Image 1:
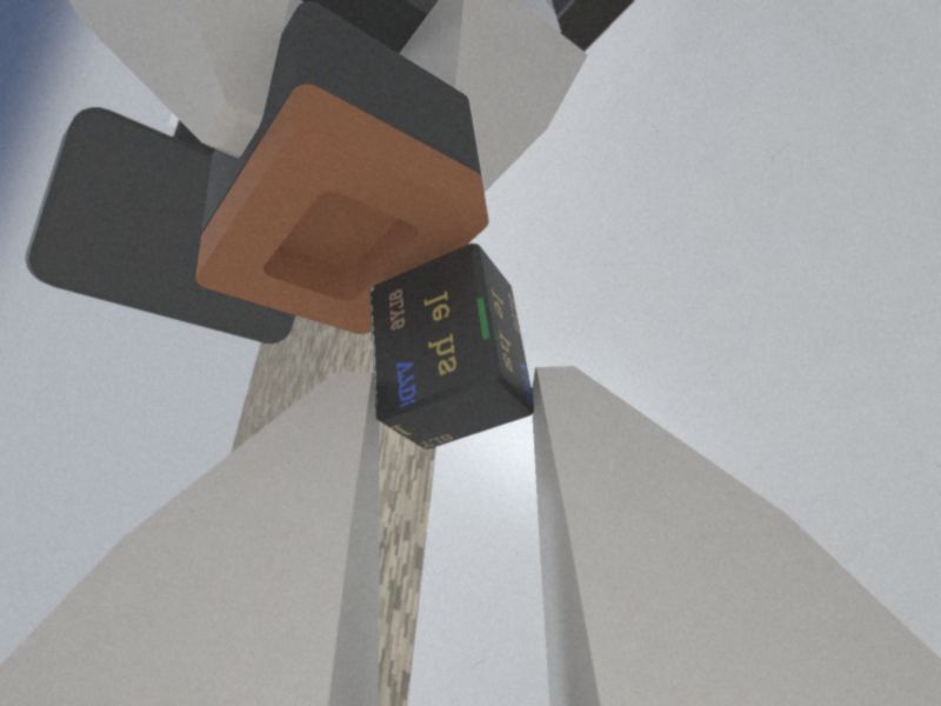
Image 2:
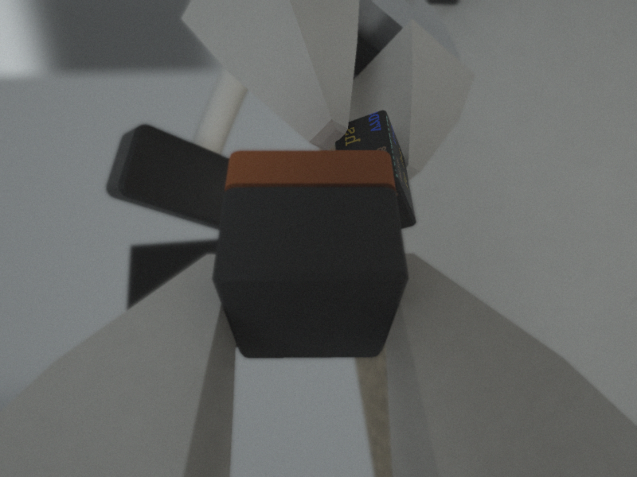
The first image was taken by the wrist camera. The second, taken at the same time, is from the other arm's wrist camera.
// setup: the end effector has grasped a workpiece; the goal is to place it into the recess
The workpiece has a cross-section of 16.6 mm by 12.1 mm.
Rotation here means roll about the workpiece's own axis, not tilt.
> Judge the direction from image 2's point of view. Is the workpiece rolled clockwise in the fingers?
Yes

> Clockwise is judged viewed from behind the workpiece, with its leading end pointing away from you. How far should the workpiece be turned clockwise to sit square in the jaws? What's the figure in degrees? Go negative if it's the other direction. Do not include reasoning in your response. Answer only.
+27.2
